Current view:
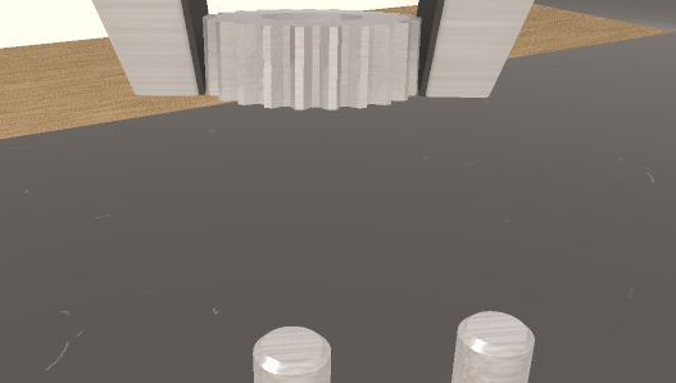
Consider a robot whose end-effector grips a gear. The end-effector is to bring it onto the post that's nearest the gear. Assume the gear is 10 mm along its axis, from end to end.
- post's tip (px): (292, 343)
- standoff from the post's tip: 4.57 cm
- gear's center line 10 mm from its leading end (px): (312, 17)
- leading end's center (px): (311, 88)

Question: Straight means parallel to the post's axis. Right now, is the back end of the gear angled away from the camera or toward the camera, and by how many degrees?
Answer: Away from the camera, 6 degrees

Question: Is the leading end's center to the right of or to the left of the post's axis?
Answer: right
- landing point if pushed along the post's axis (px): (310, 344)
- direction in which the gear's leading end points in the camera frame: [-0.01, 0.94, 0.35]
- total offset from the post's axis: 0.33 cm
